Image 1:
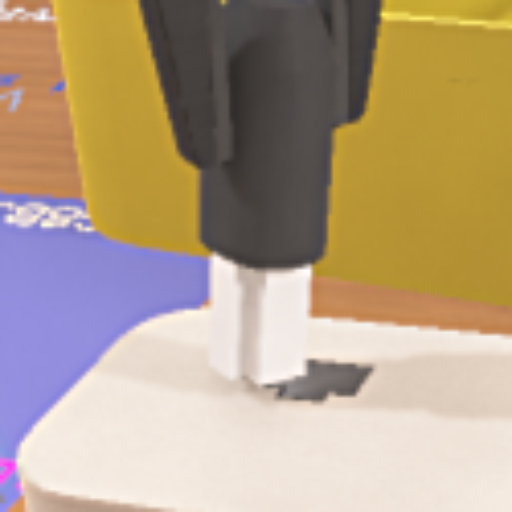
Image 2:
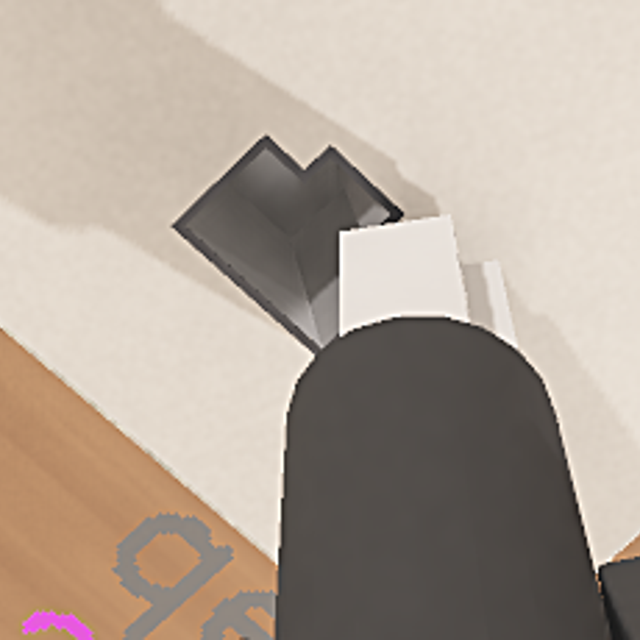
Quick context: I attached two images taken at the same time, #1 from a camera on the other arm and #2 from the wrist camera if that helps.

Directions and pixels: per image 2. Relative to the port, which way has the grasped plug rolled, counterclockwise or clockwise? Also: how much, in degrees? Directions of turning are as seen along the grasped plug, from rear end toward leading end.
33 degrees clockwise
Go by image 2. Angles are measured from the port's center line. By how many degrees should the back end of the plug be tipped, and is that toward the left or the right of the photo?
9°, toward the right.
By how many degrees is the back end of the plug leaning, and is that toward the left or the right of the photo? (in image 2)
9°, toward the left.
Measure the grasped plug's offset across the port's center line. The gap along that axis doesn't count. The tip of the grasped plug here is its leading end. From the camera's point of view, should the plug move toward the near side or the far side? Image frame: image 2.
Toward the near side.
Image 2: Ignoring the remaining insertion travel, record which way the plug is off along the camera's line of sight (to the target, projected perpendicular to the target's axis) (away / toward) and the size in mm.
Away, 5.1 mm
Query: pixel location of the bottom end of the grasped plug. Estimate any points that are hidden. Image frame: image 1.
(256, 365)
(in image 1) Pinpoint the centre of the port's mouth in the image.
(316, 376)
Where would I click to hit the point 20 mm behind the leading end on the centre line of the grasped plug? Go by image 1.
(263, 207)
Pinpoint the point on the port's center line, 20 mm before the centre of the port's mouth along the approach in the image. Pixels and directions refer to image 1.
(304, 225)
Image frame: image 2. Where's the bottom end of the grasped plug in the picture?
(413, 309)
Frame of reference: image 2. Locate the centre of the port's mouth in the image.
(294, 249)
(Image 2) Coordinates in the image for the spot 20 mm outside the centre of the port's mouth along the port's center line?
(349, 442)
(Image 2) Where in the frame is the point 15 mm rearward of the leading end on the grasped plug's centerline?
(428, 463)
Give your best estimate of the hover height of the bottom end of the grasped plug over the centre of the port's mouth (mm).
2.2
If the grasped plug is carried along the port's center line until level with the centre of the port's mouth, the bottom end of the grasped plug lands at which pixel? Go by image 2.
(405, 292)
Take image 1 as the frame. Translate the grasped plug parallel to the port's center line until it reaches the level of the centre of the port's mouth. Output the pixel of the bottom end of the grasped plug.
(257, 380)
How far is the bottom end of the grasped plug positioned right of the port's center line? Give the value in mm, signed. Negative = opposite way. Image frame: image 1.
-7.5
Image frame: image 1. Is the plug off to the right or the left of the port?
It's off to the left.
